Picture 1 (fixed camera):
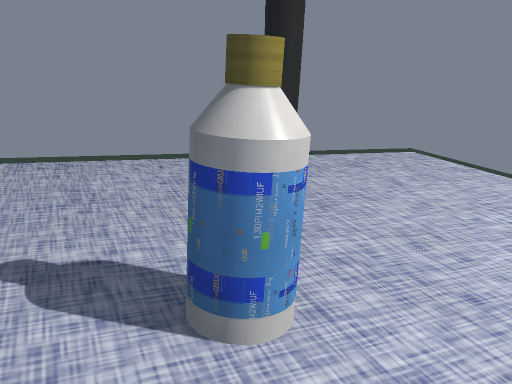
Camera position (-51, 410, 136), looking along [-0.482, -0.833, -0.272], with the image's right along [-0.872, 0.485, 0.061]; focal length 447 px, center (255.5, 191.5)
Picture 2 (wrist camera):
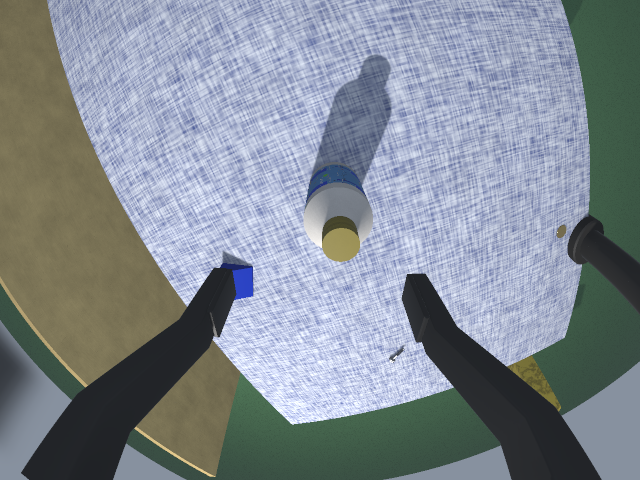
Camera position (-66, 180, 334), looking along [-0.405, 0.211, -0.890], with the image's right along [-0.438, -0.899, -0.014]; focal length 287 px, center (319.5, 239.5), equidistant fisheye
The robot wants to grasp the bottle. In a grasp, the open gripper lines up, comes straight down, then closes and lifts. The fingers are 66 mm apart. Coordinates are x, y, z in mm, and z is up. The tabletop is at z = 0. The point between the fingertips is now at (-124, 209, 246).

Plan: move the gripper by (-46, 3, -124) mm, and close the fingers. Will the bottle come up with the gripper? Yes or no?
Yes
